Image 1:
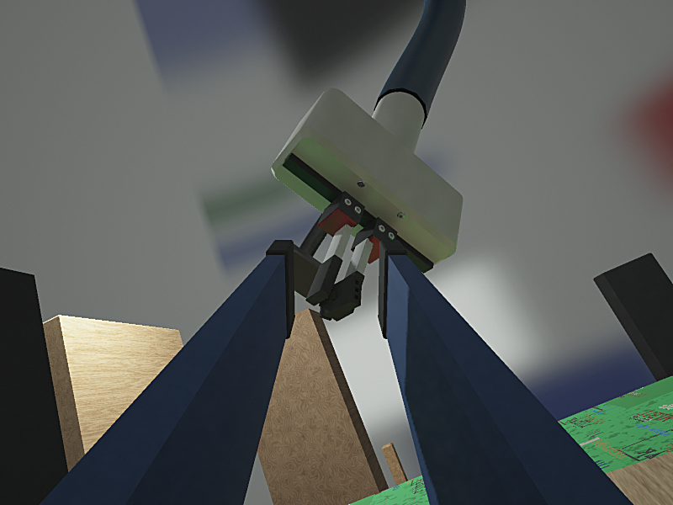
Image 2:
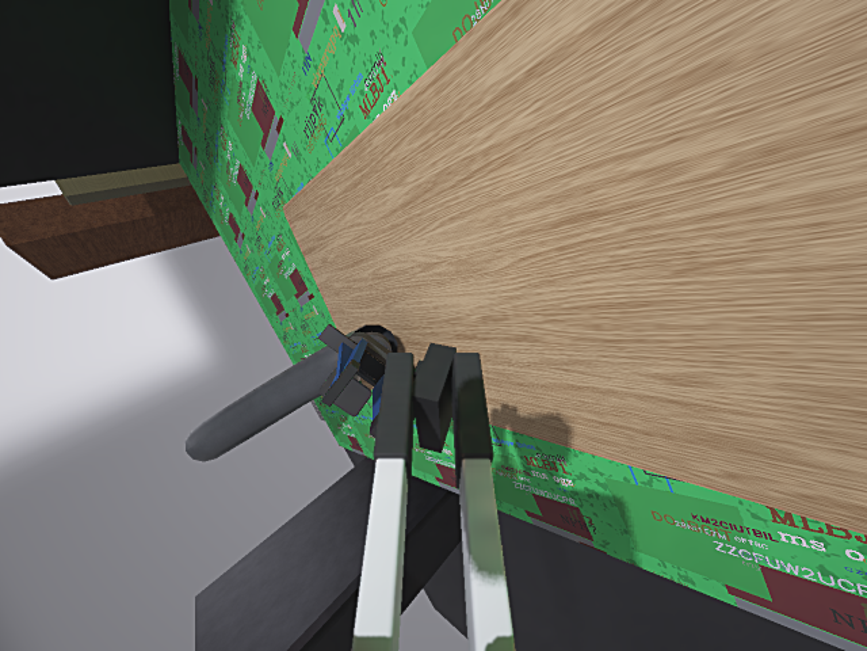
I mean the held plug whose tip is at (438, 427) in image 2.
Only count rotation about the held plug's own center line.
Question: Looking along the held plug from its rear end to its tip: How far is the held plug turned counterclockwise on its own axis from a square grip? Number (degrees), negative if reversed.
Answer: -17.1

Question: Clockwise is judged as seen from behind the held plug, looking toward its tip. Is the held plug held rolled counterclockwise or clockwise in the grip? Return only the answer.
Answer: Clockwise

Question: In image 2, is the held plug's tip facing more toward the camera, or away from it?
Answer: Away
